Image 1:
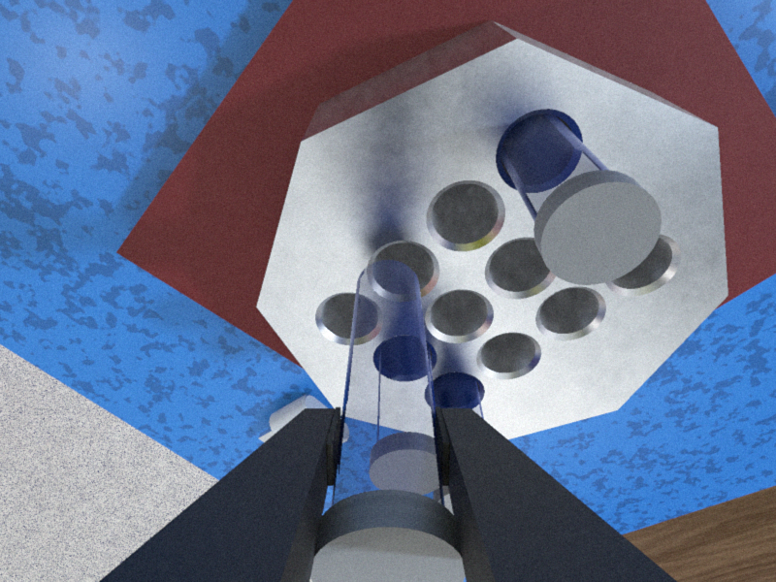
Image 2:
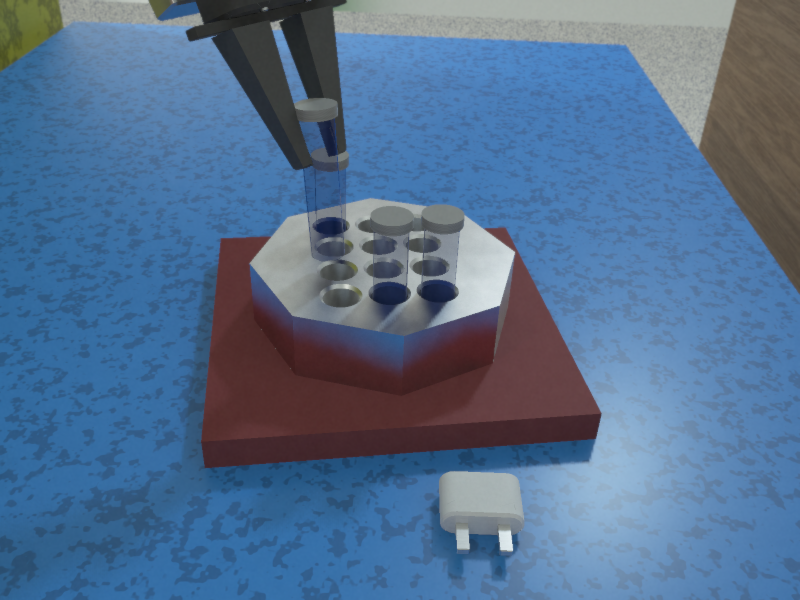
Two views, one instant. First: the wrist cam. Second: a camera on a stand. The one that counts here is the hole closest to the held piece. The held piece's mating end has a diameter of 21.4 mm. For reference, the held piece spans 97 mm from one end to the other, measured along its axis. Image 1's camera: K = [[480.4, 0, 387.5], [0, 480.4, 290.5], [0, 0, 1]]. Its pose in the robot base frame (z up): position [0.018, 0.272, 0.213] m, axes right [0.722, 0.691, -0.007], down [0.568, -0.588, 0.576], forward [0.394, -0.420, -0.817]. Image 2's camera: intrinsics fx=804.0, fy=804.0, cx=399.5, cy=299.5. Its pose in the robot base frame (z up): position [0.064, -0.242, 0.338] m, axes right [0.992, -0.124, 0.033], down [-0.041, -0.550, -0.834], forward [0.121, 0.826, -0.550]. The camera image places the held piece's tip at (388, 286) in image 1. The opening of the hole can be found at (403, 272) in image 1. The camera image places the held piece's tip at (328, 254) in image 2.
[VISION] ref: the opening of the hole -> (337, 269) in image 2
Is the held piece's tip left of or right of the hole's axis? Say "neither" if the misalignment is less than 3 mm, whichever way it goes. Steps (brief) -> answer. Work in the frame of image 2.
Leading end at (328, 254), hole at (337, 269)
Gap along the axis ≈ 12.7 mm
Pushed straight in, it lands at (328, 271)
Its miss has a component of 8.7 px left
Scale that way ≈ 1.55 px/mm
Offset = 8.7 / 1.55 = 5.6 mm
=> left

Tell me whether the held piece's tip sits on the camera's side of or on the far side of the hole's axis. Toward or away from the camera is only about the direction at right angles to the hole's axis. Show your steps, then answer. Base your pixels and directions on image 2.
Image 2: leading end at (328, 254), hole at (337, 269)
Image 1: leading end at (388, 286), hole at (403, 272)
Let g be the gap along the axis, d the offset away from image 2's camera, and s the offset to the right in image 2
s ≈ -5.6 mm
In image 2 it looks 9.7 mm out along the axis: 0.85 g + 0.52 d = 9.7
In image 1 it looks 4.5 mm out along the axis: 0.54 g - 0.55 d + 0.63 s = 4.5
Solving: g = 12.7 mm, d = -2.1 mm
=> camera's side

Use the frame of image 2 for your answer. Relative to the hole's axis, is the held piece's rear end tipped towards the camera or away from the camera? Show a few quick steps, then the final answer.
If it were straight, the held piece would be seen about 60° from end-on
It's seen about 64° from end-on
Its rear end leans 64 - 60 = 4° away from the camera, so its leading end points towards the camera
=> away

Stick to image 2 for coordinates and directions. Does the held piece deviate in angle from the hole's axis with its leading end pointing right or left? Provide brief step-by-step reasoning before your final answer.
Leading end at (328, 254)
50 mm back along its center line: (321, 181)
If it were straight, that would be at (327, 183)
The difference has a component of 5.1 px left
At about 1.66 px/mm, that's 5.1 / 1.66 = 3.1 mm
Its rear end leans asin(3.1 / 50) = 4° that way, so its leading end points right
=> right
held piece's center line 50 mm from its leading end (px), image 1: (388, 384)
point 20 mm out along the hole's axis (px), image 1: (404, 305)
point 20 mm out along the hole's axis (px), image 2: (337, 243)
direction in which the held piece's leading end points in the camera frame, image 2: [0.03, 0.87, 0.50]
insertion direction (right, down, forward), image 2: [-0.03, 0.83, 0.55]
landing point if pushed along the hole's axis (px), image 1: (388, 266)
